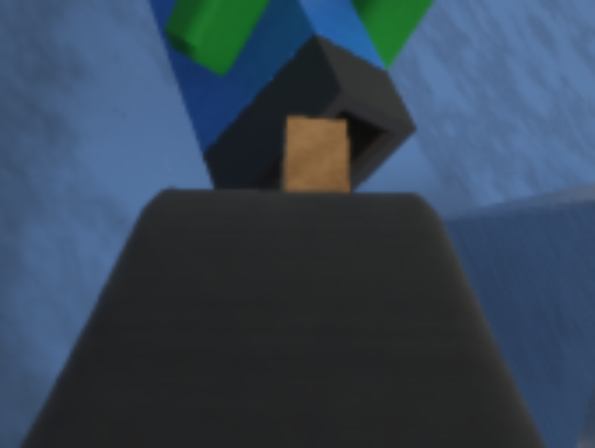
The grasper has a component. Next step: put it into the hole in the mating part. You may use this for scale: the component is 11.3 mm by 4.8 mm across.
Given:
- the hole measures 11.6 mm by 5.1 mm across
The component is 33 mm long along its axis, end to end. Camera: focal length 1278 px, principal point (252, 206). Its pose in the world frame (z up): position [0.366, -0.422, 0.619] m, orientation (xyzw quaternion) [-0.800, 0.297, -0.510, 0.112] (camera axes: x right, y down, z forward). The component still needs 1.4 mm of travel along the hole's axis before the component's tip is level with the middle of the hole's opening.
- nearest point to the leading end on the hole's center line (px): (324, 183)
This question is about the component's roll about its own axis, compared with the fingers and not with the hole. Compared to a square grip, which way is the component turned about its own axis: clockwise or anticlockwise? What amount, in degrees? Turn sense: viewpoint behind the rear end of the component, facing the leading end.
clockwise, 4.2 degrees
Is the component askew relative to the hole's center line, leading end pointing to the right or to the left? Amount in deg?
right, 13.1 degrees
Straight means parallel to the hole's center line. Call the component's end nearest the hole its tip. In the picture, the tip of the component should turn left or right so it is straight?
left
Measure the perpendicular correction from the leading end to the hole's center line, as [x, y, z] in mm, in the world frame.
[1.4, -1.8, -0.2]
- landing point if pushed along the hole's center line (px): (305, 159)
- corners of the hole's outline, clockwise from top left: (343, 116), (385, 137), (297, 224), (255, 207)
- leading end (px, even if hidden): (310, 170)
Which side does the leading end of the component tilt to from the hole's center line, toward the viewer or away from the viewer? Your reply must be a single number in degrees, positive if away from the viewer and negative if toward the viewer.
14.6
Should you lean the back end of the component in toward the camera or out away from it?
away
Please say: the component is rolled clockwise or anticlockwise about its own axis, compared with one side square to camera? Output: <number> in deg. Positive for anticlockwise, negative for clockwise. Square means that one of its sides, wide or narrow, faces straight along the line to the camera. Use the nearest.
-5.6
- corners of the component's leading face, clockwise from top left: (294, 119), (337, 123), (324, 219), (284, 216)
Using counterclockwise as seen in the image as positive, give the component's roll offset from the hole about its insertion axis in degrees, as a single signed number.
35.3
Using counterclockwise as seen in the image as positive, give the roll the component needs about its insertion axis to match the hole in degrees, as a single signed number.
-35.3
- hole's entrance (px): (319, 172)
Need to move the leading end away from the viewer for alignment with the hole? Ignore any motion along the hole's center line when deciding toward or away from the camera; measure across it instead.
yes
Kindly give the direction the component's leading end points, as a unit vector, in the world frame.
[0.93, 0.36, -0.04]
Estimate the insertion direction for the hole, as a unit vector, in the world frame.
[0.76, 0.63, -0.16]
